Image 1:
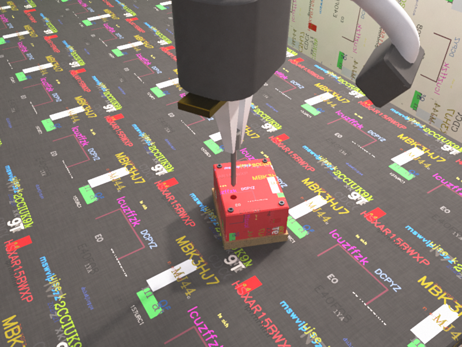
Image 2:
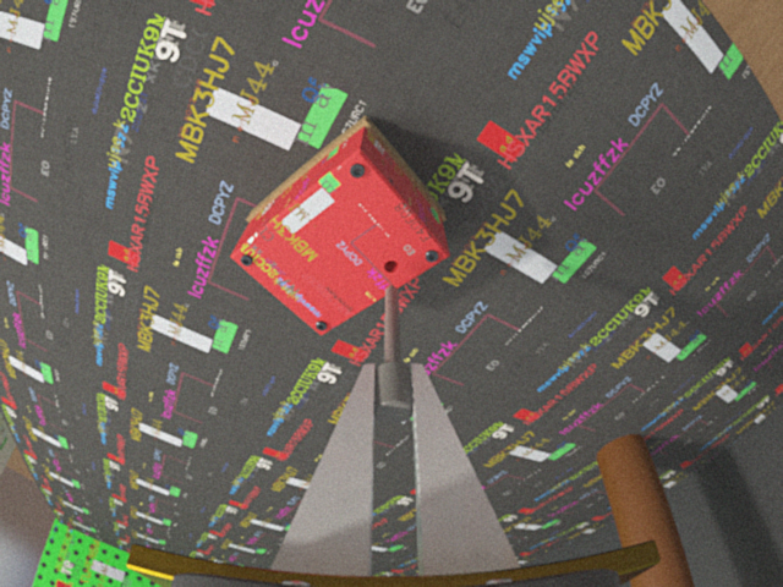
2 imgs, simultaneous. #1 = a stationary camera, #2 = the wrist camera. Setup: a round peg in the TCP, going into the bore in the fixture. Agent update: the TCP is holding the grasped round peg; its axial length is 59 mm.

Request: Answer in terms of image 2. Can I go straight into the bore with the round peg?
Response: Yes. It's lined up and straight, so push it straight in.
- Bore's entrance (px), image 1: (233, 197)
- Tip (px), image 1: (233, 186)
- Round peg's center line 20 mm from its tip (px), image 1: (233, 168)
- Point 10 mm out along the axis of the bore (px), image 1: (233, 189)
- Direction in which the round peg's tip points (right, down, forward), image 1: [0.00, 0.76, 0.65]
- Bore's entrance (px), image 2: (391, 267)
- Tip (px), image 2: (391, 286)
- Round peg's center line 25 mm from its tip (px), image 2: (392, 331)
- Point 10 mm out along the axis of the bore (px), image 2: (391, 281)
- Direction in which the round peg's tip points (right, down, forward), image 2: [0.00, -0.61, 0.79]
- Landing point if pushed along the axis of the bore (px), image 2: (391, 267)
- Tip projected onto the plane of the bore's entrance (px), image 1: (233, 197)
